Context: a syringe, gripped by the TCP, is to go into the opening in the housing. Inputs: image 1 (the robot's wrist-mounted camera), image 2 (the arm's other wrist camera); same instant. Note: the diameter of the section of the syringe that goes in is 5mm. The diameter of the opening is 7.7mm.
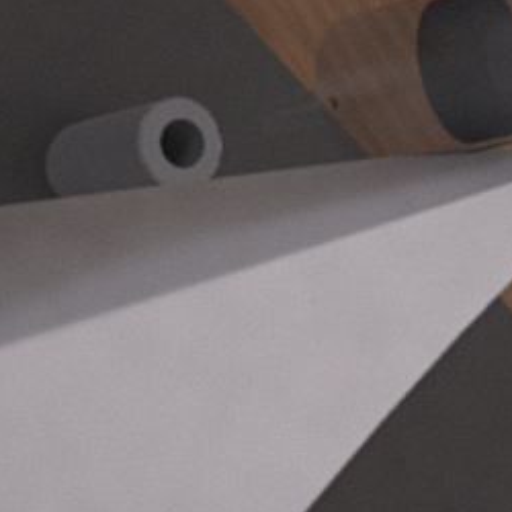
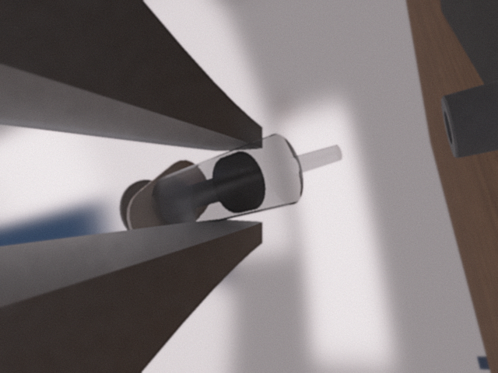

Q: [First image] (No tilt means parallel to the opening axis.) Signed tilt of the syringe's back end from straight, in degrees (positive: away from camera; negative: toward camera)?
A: +8.1°
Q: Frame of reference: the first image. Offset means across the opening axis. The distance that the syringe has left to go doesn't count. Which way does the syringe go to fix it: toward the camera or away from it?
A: Away from the camera, 4.0 mm.
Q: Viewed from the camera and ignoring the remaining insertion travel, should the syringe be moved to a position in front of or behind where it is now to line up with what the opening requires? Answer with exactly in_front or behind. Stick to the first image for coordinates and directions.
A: behind
